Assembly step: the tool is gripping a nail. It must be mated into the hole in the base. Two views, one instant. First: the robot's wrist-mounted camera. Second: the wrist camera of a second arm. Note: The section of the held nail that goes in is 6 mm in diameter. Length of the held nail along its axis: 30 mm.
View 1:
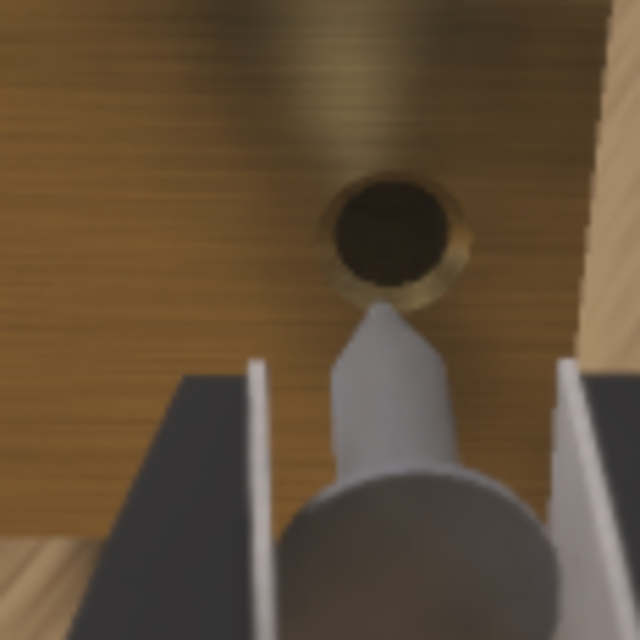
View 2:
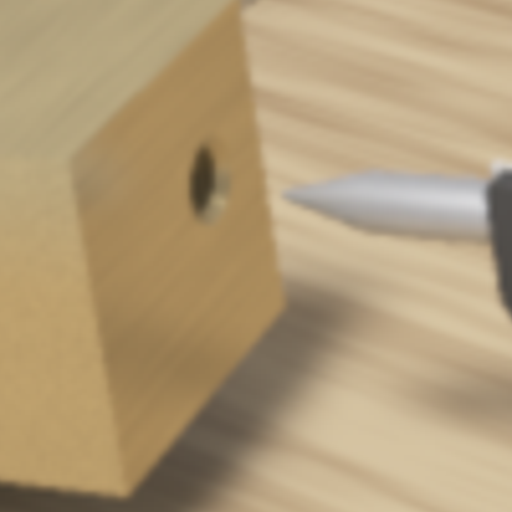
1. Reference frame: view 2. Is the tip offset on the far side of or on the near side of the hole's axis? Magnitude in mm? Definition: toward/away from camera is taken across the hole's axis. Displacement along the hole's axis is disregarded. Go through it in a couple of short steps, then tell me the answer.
View 2: tip at (283, 194), hole at (210, 180)
View 1: tip at (380, 308), hole at (393, 242)
Let g be the gap along the axis, d the offset away from view 2's camera, and s the offset downward in view 2
s ≈ 0.8 mm
In view 2 it looks 6.9 mm out along the axis: 0.9 g + 0.44 d = 6.9
In view 1 it looks -1.1 mm across the axis (right is positive): 0.77 d - 0.64 s = -1.1
Solving: g = 8.0 mm, d = -0.8 mm
=> Near side, 0.8 mm
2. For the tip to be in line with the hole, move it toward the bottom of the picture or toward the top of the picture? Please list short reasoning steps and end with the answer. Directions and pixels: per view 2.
Tip at (283, 194), hole at (210, 180)
Gap along the axis ≈ 8.1 mm
Pushed straight in, it lands at (205, 188)
Its miss has a component of 8.2 px toward the bottom of the picture
Scale that way ≈ 10.74 px/mm
Offset = 8.2 / 10.74 = 0.8 mm
=> Up
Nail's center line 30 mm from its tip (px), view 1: (413, 600)
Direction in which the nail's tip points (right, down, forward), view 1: [0.00, -0.52, 0.86]
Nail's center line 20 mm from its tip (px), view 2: (484, 211)
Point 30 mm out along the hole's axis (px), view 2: (508, 205)
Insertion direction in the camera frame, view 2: [-0.91, -0.04, 0.41]
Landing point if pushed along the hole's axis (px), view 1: (372, 246)
